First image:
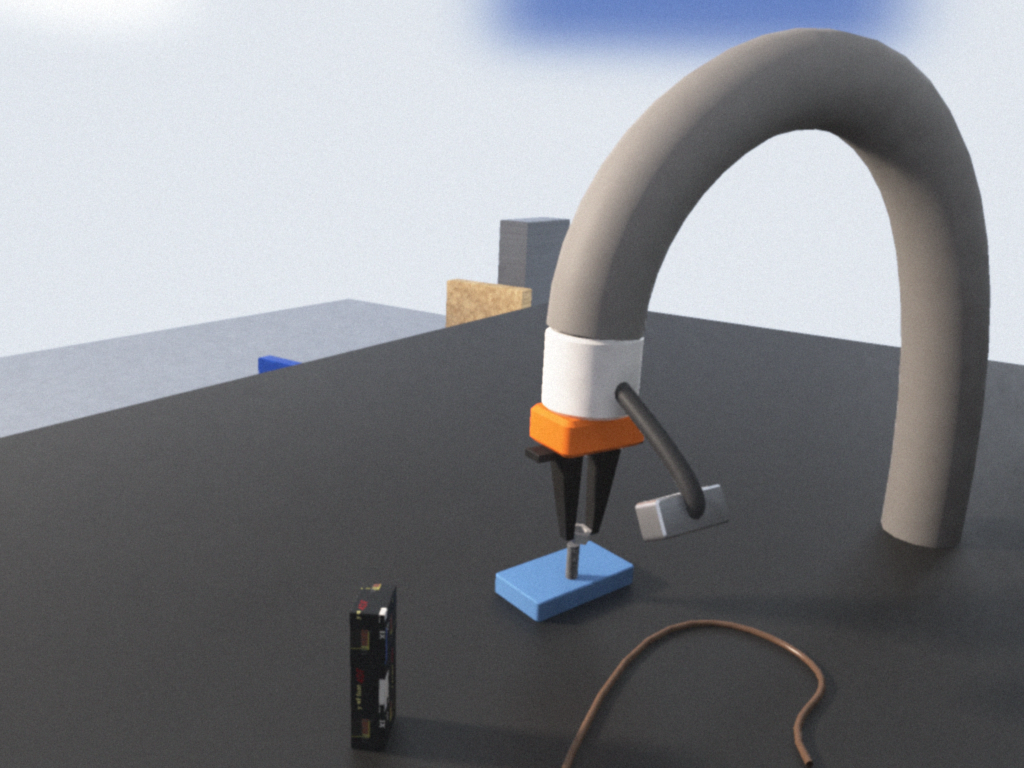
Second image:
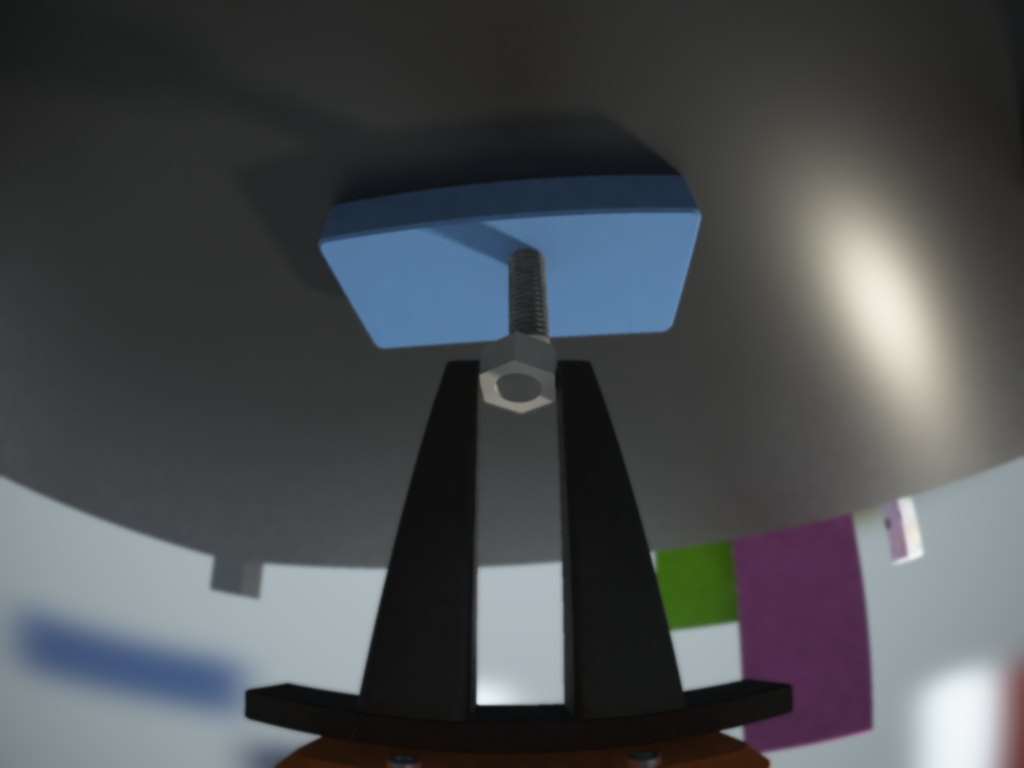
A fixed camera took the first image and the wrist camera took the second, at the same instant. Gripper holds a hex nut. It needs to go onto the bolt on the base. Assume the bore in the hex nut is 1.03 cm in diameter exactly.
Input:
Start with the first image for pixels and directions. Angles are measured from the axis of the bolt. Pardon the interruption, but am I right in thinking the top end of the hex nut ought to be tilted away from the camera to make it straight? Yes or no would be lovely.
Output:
Yes
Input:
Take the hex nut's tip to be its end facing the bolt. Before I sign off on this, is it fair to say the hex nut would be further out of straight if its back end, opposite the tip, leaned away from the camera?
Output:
No
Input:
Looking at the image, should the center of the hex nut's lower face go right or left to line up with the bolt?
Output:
Left
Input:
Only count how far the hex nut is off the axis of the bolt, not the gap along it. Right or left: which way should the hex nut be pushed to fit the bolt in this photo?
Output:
It should be pushed to the left.
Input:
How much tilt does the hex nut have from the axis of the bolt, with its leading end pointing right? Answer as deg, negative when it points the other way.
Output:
-9
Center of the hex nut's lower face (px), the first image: [577, 538]
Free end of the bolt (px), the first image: [573, 544]
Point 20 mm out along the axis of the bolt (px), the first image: [575, 520]
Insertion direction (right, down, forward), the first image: [-0.04, 0.96, 0.27]
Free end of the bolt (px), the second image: [529, 345]
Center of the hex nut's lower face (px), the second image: [520, 359]
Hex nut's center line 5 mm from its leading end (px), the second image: [518, 376]
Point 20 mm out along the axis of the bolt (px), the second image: [531, 423]
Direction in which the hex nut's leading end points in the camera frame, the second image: [0.06, -0.78, 0.62]
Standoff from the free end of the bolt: 0.005 m
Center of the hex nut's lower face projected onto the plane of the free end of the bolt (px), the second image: [519, 342]
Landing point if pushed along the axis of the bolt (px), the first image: [577, 544]
